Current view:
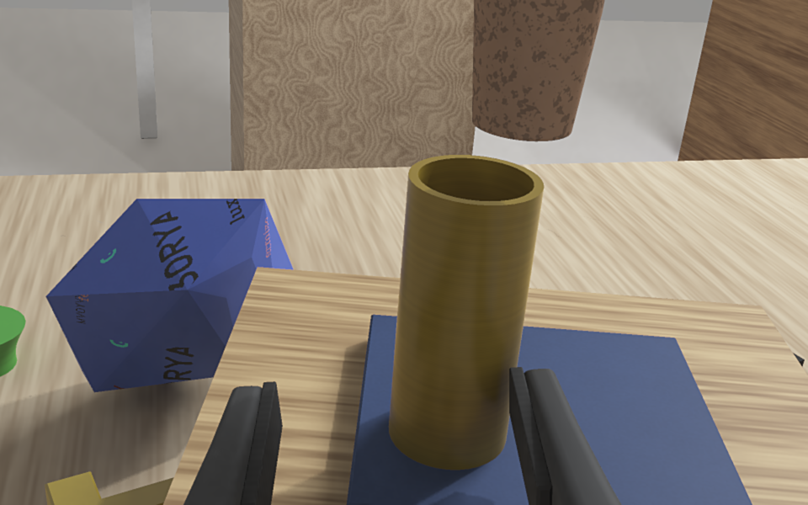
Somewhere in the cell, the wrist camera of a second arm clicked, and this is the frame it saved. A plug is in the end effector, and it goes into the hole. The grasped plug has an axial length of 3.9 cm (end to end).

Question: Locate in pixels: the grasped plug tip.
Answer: (521, 124)

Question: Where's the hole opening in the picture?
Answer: (476, 178)

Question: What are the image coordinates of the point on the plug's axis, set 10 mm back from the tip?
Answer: (529, 65)

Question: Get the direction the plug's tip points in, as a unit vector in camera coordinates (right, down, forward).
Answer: [-0.07, 0.90, 0.44]

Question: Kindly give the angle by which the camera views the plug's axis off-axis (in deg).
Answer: 72.8

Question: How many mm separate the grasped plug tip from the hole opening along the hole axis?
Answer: 11.8 mm

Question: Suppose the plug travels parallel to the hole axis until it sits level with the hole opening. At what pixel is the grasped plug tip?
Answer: (512, 190)

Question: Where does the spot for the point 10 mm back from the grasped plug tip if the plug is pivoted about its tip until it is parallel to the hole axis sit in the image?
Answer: (529, 65)

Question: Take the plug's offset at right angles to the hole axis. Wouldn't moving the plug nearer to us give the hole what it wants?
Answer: No

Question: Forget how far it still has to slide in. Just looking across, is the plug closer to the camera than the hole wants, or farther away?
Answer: closer
